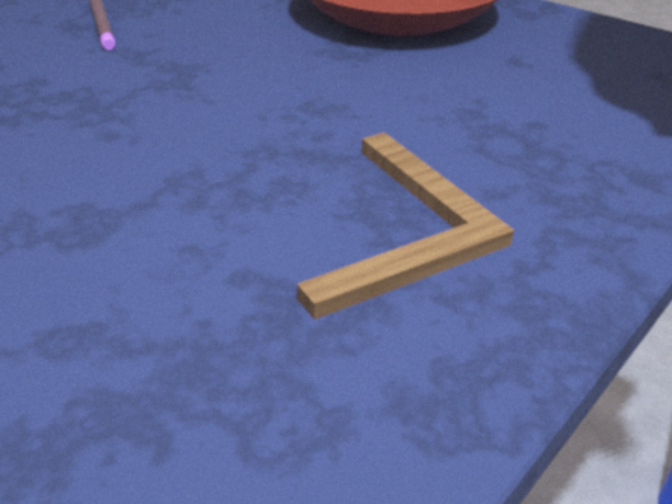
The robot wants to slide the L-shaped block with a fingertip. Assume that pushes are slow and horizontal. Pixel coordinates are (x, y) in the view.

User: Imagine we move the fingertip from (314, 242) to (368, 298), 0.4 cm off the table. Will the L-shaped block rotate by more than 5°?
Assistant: Yes.
